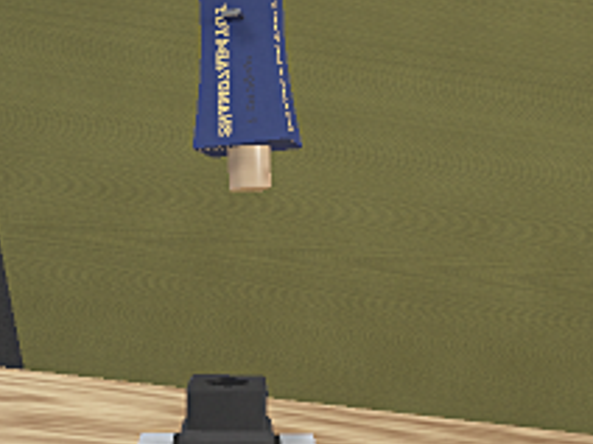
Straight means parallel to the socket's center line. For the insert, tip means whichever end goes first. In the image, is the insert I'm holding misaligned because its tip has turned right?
Yes
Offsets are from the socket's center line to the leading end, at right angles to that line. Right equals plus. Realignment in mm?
-4.2 mm
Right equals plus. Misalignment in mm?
4.2 mm
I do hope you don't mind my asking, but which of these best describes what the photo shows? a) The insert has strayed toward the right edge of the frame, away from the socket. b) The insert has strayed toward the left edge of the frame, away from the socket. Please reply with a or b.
a
